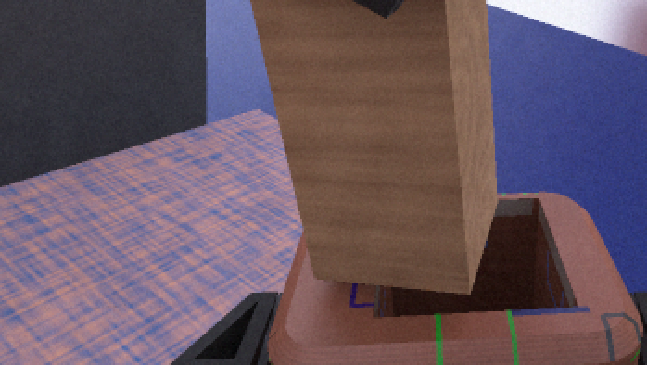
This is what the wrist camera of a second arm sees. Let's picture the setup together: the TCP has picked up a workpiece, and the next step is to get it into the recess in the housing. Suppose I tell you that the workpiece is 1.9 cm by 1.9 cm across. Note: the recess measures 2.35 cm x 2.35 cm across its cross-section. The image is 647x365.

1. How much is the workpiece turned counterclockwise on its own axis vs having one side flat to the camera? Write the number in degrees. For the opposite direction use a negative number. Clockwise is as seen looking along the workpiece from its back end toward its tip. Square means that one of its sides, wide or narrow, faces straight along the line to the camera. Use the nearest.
-21
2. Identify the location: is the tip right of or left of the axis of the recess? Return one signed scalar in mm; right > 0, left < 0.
-7.1
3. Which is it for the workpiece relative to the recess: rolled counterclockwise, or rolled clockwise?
Clockwise
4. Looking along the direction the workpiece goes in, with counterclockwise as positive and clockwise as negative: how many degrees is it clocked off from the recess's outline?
-16°
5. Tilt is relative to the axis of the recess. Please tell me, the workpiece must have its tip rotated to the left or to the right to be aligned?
To the left.
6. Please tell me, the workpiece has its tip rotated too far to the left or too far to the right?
Too far to the right.
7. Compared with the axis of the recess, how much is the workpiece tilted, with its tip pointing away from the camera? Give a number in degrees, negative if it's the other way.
0
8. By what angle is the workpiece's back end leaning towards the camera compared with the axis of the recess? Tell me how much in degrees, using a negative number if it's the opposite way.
0
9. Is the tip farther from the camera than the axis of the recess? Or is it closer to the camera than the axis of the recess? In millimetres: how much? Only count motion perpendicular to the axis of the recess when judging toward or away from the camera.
Closer, 0.2 mm
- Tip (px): (414, 241)
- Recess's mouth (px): (468, 248)
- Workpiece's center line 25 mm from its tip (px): (390, 58)
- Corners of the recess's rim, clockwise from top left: (384, 204), (539, 197), (578, 306), (373, 317)
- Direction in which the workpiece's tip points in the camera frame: [0.08, 0.91, 0.42]
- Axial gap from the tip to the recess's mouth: 1.6 mm
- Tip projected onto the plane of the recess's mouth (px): (415, 251)
